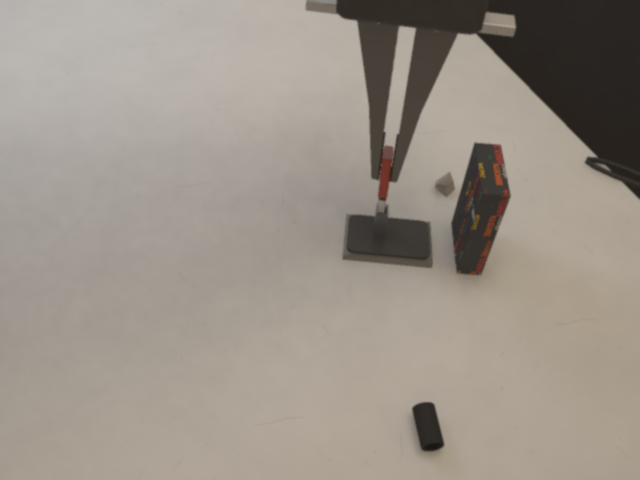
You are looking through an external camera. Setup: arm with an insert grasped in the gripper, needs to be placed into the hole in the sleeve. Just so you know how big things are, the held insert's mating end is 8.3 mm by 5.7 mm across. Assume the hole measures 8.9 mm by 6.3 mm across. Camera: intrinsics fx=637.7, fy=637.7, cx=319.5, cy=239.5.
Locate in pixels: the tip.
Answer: (381, 209)
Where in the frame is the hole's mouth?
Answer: (382, 209)
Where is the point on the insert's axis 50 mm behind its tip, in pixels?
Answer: (387, 155)
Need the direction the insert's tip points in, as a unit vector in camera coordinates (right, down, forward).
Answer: [-0.03, 0.74, 0.68]
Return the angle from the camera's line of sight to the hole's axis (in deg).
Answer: 50°
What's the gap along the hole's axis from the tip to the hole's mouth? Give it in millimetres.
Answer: 2.9 mm
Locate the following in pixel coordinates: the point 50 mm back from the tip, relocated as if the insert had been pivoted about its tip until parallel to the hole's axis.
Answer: (389, 155)
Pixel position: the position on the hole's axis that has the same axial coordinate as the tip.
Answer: (382, 206)
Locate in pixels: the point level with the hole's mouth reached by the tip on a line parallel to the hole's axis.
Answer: (380, 211)
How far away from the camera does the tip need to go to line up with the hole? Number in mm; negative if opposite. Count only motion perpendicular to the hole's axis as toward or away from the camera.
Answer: 3.7
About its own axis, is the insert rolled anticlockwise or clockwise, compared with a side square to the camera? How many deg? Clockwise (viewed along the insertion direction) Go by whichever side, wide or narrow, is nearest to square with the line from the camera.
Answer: Hard to tell from this view: probably between 27° clockwise and 7° anticlockwise. I'd look again from closer, or from another side.
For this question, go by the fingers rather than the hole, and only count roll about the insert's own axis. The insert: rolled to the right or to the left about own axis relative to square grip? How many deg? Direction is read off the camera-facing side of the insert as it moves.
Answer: Hard to tell from this view: probably between 16° left and 18° right. I'd look again from closer, or from another side.
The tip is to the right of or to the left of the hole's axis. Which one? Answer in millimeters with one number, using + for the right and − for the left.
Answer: -0.9
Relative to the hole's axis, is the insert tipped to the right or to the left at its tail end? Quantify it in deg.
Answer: Left, 1°
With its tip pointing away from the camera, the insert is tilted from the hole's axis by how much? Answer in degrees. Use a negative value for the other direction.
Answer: -1
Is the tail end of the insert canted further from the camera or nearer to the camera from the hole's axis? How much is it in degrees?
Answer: Further, 1°
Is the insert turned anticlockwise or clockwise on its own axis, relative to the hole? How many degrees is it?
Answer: Unclear from this view: somewhere between 11° clockwise and 23° anticlockwise. A closer look or another angle would help.
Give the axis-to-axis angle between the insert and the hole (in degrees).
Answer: 2°
